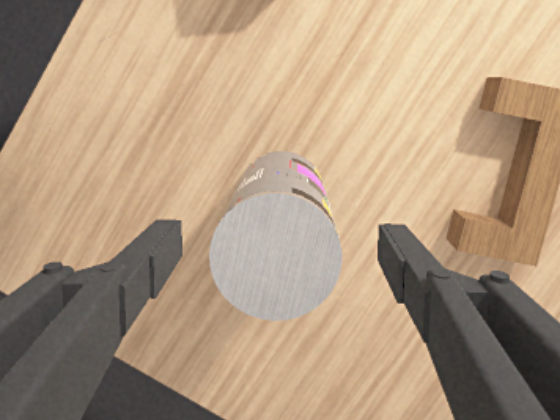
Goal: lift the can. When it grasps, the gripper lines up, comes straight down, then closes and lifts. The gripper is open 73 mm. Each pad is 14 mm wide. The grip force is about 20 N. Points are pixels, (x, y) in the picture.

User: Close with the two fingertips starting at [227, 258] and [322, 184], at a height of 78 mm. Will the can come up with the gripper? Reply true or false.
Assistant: true
